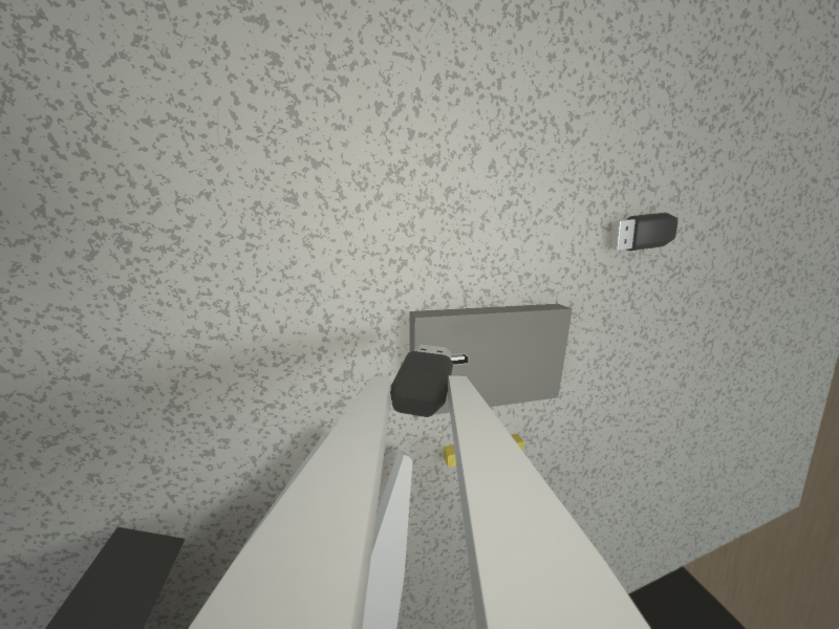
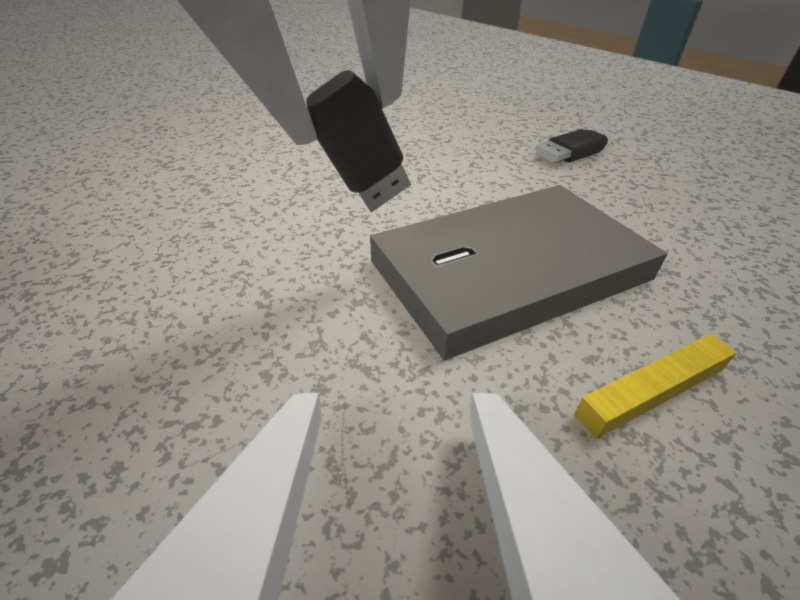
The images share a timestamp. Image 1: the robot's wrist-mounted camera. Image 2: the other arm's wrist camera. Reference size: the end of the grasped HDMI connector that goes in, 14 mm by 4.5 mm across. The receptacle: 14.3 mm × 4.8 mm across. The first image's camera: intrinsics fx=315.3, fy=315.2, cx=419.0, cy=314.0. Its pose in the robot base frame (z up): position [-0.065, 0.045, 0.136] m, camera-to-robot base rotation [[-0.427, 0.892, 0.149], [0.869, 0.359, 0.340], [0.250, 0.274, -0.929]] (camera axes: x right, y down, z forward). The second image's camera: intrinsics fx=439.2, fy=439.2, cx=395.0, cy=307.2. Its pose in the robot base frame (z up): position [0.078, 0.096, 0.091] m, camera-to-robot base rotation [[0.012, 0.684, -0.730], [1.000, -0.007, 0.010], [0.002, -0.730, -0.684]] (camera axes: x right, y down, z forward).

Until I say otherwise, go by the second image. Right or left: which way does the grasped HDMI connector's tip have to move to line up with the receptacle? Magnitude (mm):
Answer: right, 20.2 mm
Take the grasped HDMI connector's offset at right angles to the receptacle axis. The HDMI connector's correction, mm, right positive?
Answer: 20.2 mm
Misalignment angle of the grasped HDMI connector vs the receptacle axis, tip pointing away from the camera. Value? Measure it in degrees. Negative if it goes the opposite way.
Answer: 18
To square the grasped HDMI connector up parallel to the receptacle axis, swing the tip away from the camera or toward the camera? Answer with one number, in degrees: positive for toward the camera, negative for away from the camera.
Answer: 18
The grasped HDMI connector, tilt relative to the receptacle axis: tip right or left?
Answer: right
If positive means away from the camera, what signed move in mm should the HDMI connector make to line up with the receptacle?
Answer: -3.5 mm
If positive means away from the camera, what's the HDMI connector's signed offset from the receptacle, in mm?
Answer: +3.5 mm
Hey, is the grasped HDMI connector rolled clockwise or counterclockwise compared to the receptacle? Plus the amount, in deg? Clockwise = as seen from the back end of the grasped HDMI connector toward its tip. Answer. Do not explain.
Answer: clockwise, 1°
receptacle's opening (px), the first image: (453, 359)
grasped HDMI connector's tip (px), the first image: (433, 350)
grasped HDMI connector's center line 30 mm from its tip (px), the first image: (417, 396)
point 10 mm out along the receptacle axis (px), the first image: (461, 369)
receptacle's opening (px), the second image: (453, 255)
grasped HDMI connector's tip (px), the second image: (388, 195)
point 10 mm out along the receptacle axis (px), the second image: (456, 227)
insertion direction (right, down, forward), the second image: [0.00, 0.73, 0.68]
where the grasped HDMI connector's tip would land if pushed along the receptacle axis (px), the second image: (388, 246)
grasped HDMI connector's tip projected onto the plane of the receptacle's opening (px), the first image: (421, 335)
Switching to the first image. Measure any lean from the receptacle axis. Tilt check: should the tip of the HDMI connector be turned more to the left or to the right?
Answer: left
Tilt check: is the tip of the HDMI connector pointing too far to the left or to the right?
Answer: right
